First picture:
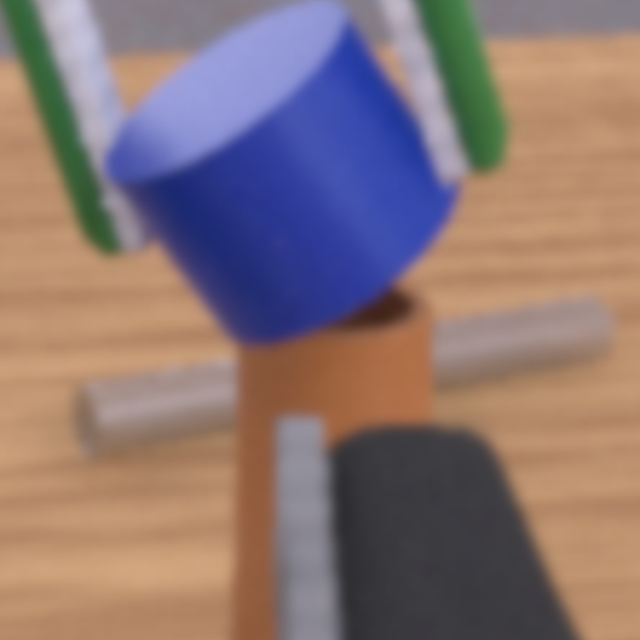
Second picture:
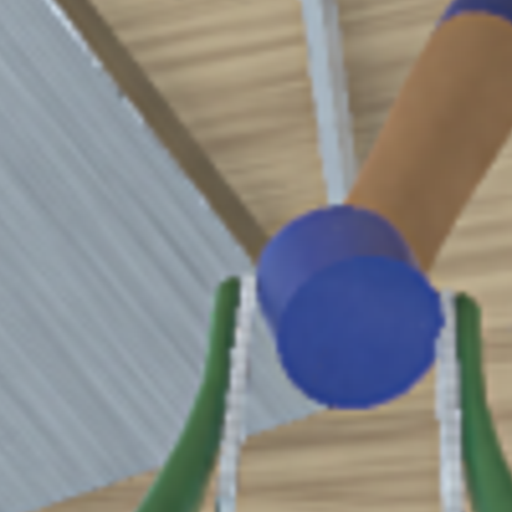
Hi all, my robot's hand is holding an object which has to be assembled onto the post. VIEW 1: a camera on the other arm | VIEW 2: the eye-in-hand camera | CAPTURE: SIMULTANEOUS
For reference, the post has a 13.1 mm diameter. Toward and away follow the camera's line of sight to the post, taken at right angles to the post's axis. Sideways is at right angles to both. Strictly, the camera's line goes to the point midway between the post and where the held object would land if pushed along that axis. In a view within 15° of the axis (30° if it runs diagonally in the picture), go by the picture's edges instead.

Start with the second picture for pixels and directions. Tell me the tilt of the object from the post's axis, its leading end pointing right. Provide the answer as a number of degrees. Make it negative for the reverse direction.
-24
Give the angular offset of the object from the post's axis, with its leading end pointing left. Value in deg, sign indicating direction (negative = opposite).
24
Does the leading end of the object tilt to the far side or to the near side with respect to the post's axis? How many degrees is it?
Far side, 26 deg
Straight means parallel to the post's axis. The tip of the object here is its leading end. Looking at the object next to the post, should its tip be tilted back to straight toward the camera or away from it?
Its tip should be tilted back toward the camera.
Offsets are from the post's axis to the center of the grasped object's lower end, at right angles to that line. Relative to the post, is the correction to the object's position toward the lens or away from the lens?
Away from the lens
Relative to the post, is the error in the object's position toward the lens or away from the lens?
Toward the lens
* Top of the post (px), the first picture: (334, 302)
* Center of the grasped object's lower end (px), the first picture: (340, 253)
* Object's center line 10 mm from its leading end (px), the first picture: (254, 133)
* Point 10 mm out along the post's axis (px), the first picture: (337, 158)
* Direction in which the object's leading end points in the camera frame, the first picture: [0.56, 0.79, 0.25]
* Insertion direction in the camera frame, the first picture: [0.00, 0.98, 0.20]
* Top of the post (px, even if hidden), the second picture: (357, 286)
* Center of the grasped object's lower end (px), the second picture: (333, 278)
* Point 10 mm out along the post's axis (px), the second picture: (328, 339)
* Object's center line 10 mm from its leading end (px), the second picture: (353, 318)
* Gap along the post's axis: 5.1 mm
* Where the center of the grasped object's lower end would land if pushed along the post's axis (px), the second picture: (348, 252)
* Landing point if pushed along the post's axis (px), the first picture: (339, 328)
